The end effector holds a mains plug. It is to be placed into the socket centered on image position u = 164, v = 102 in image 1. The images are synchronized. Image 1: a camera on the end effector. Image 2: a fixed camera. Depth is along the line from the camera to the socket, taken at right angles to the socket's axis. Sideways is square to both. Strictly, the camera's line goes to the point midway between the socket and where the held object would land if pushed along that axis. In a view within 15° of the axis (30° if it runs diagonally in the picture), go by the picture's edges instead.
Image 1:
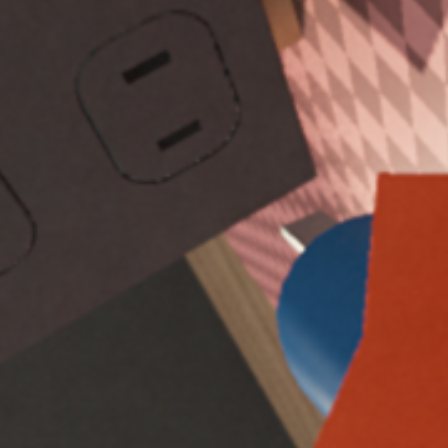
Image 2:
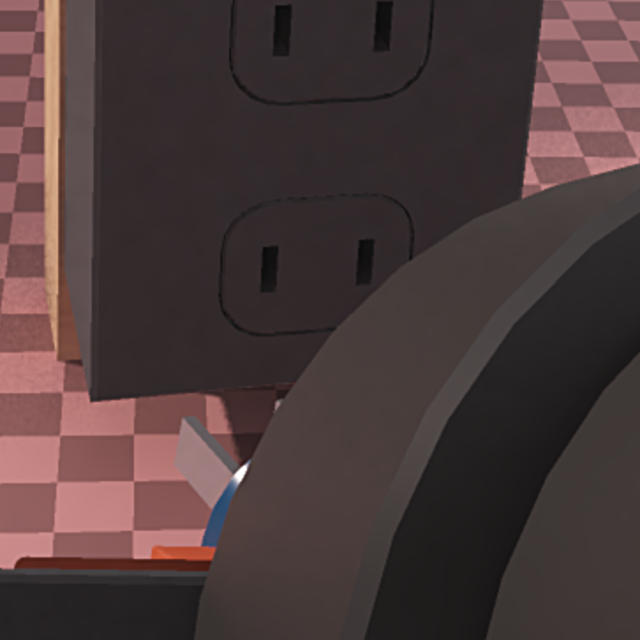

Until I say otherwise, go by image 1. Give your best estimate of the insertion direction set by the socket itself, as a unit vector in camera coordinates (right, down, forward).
[-0.56, -0.66, 0.50]

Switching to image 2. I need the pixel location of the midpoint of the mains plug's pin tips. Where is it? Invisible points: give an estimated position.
(229, 429)

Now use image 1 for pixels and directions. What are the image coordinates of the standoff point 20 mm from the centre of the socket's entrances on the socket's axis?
(230, 184)

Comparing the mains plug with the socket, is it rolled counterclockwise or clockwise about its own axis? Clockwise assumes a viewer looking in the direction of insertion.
Clockwise

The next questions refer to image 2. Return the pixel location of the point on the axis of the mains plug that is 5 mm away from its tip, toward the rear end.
(251, 452)

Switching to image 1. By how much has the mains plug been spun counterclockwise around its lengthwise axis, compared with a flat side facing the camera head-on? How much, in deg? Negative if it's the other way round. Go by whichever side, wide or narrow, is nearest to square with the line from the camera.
-26.8

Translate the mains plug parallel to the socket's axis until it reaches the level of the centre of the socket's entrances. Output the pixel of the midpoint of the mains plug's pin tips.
(231, 162)

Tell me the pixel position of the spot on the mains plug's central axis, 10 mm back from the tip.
(342, 288)

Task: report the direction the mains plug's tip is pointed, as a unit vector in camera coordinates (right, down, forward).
[-0.49, -0.46, 0.74]

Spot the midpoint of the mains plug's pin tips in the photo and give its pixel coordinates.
(312, 260)

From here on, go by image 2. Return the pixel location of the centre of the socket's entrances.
(317, 265)

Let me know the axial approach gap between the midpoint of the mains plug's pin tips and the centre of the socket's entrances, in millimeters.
24.9

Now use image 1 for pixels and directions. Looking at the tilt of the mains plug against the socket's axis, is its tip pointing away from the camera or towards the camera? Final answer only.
Away

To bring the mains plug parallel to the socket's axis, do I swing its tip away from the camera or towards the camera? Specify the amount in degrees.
18.7° towards

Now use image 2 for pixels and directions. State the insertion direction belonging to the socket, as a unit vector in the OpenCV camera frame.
[-0.26, -0.39, 0.88]

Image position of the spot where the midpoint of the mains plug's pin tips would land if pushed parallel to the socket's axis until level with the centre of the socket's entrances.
(195, 312)

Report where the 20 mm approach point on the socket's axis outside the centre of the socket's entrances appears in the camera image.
(353, 353)

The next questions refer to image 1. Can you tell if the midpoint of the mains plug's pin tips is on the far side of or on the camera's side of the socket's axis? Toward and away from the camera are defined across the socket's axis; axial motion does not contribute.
Far side

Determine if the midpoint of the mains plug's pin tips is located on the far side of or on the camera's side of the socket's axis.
Far side
